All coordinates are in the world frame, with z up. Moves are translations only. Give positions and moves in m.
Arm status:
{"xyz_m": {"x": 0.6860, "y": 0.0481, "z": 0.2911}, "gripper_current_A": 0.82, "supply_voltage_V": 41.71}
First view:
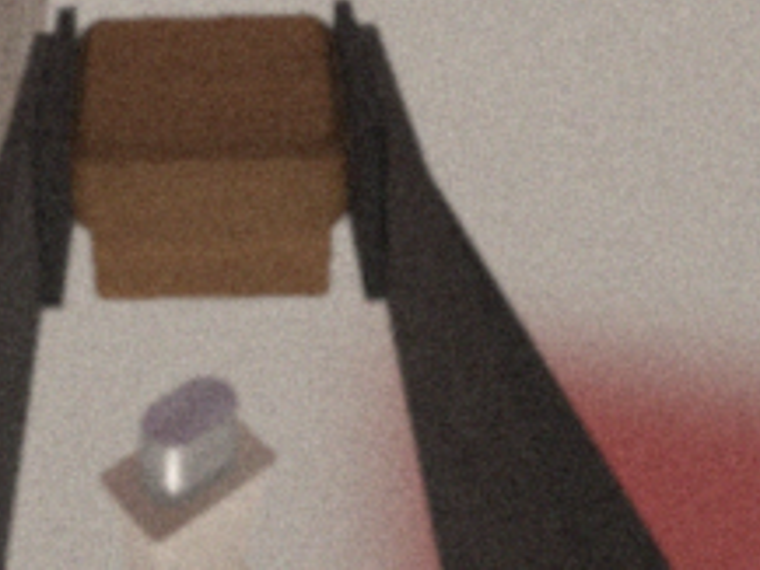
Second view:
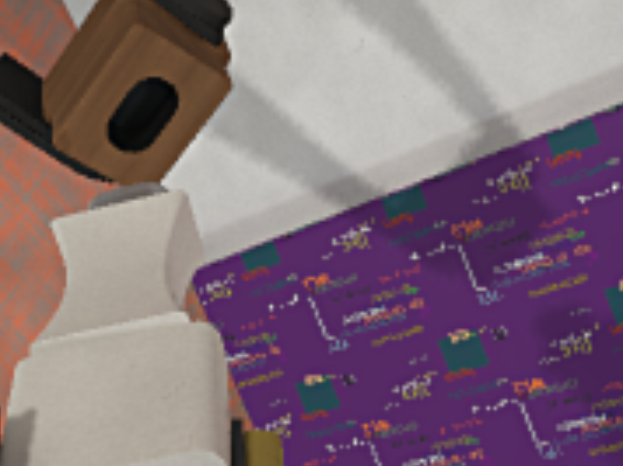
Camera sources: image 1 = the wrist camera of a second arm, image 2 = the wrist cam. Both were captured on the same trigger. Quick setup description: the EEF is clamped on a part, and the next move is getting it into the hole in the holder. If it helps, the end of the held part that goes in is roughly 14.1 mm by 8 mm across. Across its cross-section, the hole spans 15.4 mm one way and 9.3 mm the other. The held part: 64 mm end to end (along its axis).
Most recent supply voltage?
41.71 V
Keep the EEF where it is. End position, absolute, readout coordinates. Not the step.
{"x": 0.6860, "y": 0.0481, "z": 0.2911}
